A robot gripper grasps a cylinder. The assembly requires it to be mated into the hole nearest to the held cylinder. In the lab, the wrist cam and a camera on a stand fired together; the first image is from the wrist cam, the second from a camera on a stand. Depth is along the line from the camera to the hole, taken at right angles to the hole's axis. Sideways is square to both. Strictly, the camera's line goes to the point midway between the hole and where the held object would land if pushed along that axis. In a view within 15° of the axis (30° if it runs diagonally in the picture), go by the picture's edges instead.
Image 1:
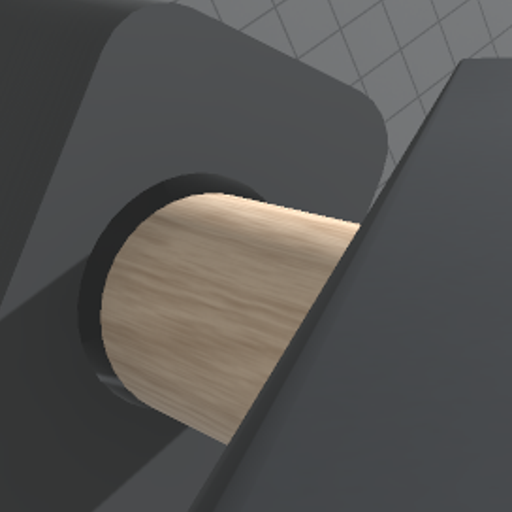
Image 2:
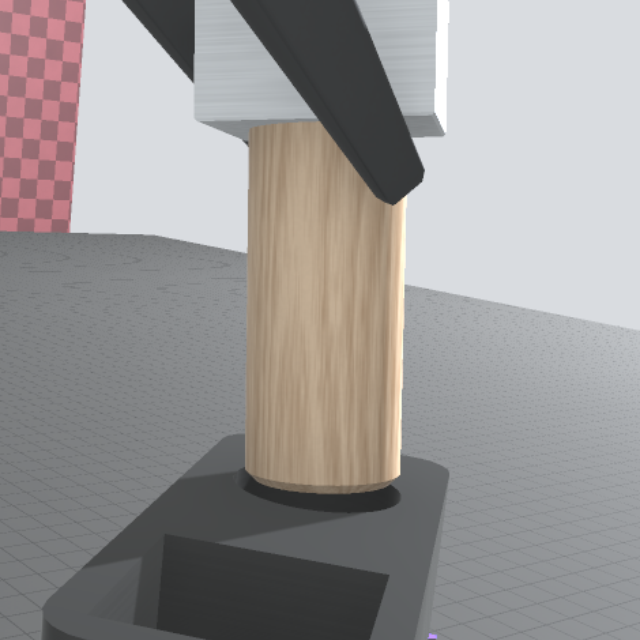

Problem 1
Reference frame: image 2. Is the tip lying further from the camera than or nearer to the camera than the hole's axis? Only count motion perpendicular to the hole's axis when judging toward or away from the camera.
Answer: Nearer
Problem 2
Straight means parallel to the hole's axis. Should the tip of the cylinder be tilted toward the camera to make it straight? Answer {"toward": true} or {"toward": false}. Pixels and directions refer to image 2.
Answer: {"toward": false}
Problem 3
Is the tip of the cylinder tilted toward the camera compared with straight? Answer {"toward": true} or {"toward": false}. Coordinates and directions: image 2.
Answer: {"toward": true}
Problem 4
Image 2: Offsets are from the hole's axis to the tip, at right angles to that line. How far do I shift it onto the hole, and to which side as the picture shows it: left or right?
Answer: 1 mm to the left
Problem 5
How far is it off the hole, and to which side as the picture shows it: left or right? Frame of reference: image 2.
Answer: 1 mm to the right
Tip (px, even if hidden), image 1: x=200, y=303
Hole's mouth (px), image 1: x=190, y=292
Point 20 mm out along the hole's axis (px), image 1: x=284, y=336
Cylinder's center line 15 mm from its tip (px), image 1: x=262, y=325
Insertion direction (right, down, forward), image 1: [-0.69, -0.20, 0.70]
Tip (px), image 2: x=321, y=479
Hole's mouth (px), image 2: x=316, y=485
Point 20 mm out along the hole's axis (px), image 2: x=328, y=377
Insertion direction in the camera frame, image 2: [-0.08, 0.98, 0.16]
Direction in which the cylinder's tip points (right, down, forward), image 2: [-0.01, 1.00, 0.08]
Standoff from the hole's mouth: 2 mm
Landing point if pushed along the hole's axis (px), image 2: x=320, y=487
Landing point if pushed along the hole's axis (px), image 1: x=193, y=300
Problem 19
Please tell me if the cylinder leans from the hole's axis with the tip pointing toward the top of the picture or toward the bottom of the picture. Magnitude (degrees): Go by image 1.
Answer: Down, 3°
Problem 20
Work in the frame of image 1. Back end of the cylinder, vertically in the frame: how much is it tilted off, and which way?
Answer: 3°, up
